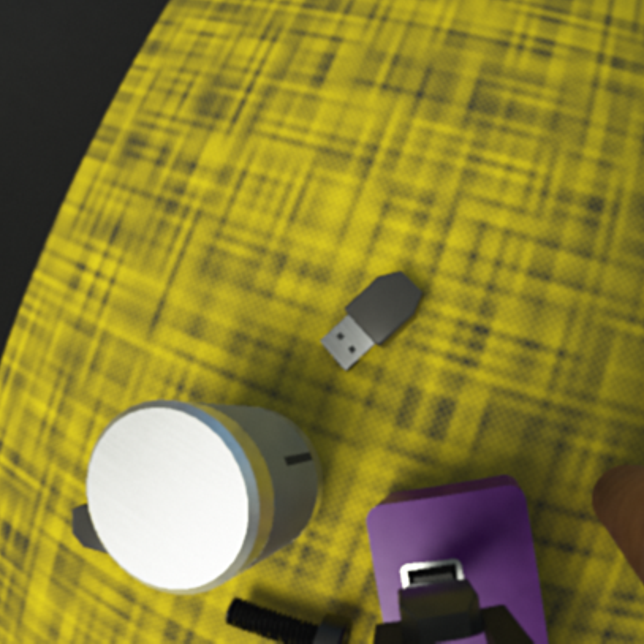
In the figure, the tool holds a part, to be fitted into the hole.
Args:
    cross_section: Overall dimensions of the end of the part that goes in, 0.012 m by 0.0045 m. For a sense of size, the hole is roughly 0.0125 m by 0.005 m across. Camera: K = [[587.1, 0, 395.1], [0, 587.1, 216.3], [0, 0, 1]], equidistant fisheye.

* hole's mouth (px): (432, 575)
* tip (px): (431, 590)
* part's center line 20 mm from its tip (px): (438, 612)
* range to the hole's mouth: 15.5 cm
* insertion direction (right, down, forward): [0.14, 0.33, 0.94]
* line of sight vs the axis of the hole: 16°
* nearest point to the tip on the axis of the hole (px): (429, 584)
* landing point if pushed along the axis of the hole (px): (434, 581)

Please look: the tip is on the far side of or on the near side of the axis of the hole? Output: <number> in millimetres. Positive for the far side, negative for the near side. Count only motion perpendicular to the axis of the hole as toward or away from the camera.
+1.4

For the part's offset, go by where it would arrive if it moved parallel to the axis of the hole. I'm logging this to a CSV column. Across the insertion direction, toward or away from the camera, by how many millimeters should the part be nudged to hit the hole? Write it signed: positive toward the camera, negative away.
1.4

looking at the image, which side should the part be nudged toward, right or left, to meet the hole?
left

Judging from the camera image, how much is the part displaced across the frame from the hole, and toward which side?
0.9 mm toward the right

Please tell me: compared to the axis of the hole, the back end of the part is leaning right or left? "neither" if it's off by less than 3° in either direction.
right

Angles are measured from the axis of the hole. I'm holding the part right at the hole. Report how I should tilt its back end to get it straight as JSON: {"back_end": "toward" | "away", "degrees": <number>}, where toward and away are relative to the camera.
{"back_end": "away", "degrees": 5}
